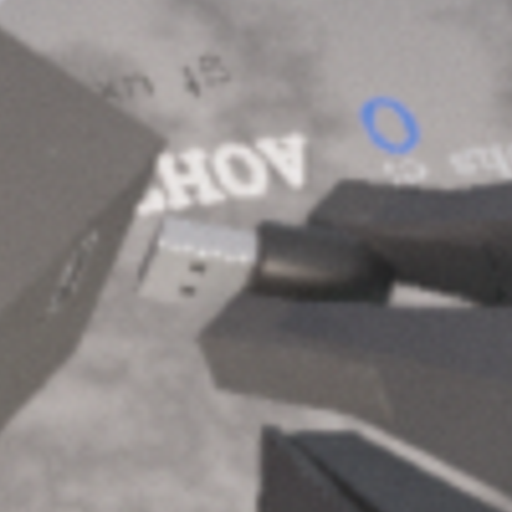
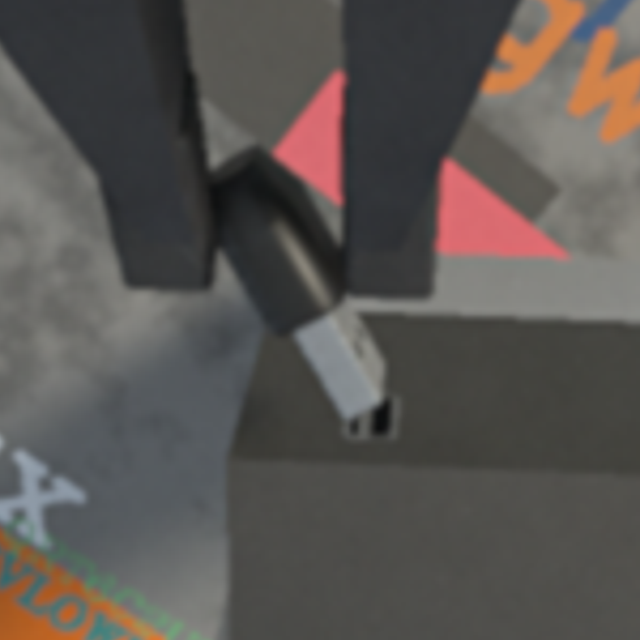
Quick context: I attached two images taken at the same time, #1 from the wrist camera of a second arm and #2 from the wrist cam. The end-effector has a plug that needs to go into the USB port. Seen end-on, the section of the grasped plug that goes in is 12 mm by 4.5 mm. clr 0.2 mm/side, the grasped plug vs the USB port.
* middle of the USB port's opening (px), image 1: x=72, y=274
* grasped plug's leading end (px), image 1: x=148, y=256
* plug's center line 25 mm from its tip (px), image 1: x=348, y=293
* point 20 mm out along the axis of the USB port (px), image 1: x=198, y=362
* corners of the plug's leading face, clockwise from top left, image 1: x=162, y=215, x=159, y=244, x=135, y=296, x=138, y=267
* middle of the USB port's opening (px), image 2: x=371, y=416
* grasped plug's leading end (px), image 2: x=365, y=391
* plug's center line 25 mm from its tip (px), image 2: x=252, y=198
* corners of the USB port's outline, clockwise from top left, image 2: x=353, y=396, x=393, y=397, x=390, y=437, x=348, y=436
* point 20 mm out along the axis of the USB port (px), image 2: x=376, y=257
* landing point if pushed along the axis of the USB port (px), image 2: x=364, y=458
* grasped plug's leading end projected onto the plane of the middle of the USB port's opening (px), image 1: x=96, y=219

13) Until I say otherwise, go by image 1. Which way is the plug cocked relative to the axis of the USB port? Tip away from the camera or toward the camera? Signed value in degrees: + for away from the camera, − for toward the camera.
-18

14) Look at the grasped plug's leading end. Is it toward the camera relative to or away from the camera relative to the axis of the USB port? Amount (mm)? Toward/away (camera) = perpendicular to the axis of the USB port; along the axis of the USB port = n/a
toward, 9.8 mm

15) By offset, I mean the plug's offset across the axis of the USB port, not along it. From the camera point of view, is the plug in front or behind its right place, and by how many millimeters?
In front, 9.8 mm

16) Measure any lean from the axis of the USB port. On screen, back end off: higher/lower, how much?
Higher, 24°

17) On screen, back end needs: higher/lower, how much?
Lower, 24°
